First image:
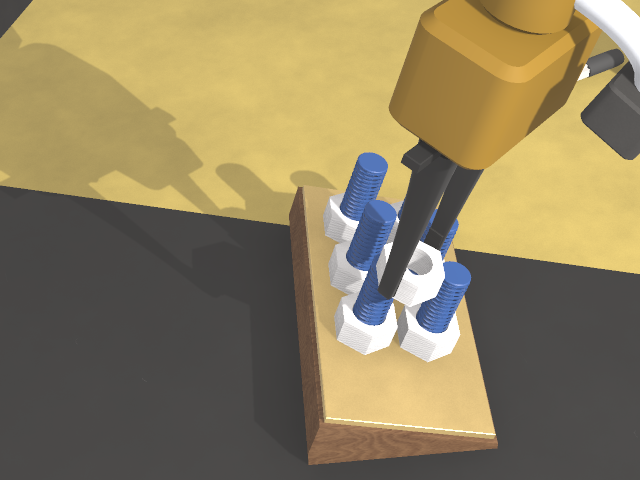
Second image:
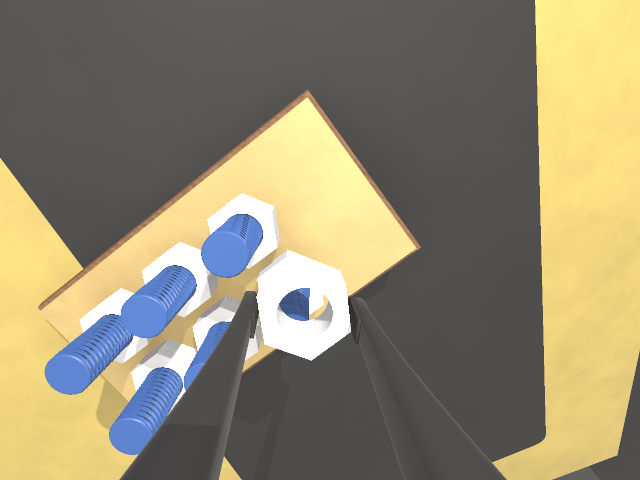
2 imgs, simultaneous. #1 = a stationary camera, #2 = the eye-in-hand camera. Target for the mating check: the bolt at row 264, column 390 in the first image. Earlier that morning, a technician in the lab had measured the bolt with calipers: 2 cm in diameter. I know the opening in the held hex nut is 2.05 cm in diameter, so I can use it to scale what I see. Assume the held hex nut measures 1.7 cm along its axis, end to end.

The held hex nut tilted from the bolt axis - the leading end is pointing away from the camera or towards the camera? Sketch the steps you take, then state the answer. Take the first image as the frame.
Leading end at (405, 281)
10 mm back along its center line: (410, 269)
If it were straight, that would be at (411, 268)
The difference has a component of 0.6 px towards the camera
At about 1.22 px/mm, that's 0.6 / 1.22 = 0.5 mm
Its tail end leans asin(0.5 / 10) = 3° that way, so its leading end points away from the camera
Answer: Away
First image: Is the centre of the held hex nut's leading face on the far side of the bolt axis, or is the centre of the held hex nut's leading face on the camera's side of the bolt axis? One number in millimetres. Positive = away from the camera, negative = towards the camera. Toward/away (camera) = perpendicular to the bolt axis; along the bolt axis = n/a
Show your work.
The first image: leading end at (405, 281), bolt at (390, 264)
The second image: leading end at (303, 297), bolt at (285, 326)
Let g be the gap along the axis, d the offset away from the first image's camera, and s the offset to the right in the first image
s ≈ 11.6 mm
In the first image it looks -5.4 mm out along the axis: 0.75 g + 0.66 d - 0.01 s = -5.4
In the second image it looks 5.4 mm across the axis (right is positive): -0.92 d - 0.39 s = 5.4
Solving: g = 2.4 mm, d = -10.8 mm
Answer: -10.8
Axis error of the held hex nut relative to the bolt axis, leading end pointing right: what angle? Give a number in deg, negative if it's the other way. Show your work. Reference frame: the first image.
Leading end at (405, 281)
10 mm back along its center line: (410, 269)
If it were straight, that would be at (411, 268)
The difference has a component of 0.2 px left
At about 1.85 px/mm, that's 0.2 / 1.85 = 0.1 mm
Its tail end leans asin(0.1 / 10) = 1° that way, so its leading end points right
Answer: +1
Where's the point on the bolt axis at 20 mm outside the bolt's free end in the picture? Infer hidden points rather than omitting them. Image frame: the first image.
(401, 238)
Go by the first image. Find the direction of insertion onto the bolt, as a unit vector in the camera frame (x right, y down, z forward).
[-0.26, 0.70, 0.67]
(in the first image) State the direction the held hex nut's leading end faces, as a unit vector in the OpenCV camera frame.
[-0.23, 0.67, 0.70]
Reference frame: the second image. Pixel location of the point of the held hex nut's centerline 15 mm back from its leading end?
(304, 312)
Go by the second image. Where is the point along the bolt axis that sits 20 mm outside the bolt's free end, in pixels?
(281, 350)
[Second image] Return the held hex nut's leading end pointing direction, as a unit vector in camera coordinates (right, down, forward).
[-0.07, -0.22, 0.97]
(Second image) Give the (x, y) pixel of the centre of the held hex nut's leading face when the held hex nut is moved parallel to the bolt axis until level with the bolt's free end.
(303, 295)
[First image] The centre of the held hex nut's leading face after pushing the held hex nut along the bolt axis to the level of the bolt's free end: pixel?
(404, 284)
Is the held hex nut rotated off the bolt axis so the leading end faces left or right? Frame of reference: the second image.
Left
